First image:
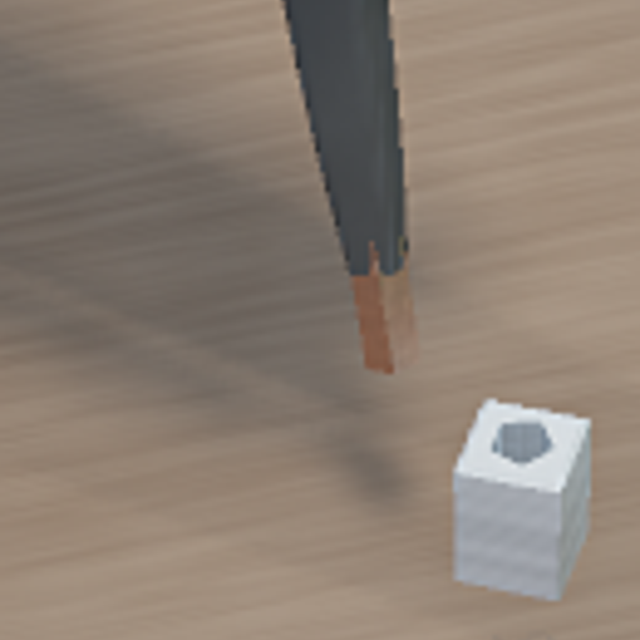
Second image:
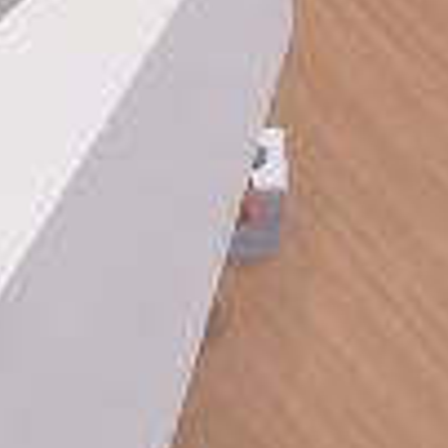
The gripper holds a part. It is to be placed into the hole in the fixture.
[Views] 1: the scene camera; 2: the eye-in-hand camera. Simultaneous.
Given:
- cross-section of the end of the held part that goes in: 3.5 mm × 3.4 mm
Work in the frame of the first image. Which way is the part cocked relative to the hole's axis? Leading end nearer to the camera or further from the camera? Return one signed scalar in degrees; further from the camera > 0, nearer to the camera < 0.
-16
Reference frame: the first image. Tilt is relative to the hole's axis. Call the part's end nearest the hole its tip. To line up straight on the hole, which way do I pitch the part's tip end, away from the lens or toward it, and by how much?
Away from the lens, 16°
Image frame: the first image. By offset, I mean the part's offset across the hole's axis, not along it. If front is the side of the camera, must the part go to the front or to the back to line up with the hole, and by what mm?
To the front, 4 mm.
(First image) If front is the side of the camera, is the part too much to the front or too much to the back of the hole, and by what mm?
Too much to the back, 4 mm.
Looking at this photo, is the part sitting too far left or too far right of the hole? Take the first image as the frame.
It's sitting too far left.
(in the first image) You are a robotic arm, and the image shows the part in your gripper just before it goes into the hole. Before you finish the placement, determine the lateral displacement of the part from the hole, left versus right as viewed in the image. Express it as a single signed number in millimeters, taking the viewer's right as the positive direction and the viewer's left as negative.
-8 mm
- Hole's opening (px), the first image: (522, 441)
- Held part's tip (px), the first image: (394, 361)
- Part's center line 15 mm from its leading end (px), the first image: (358, 142)
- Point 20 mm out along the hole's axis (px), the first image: (522, 198)
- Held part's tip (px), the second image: (238, 208)
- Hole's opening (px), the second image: (247, 155)
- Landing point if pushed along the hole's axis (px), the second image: (236, 235)
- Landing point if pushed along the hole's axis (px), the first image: (395, 403)
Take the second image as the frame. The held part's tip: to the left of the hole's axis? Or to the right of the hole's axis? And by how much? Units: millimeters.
0 mm
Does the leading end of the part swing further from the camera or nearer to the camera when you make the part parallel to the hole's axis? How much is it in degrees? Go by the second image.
Can't tell exactly from this view: somewhere between 34 degrees nearer and 6 degrees nearer. A closer look or another angle would help.
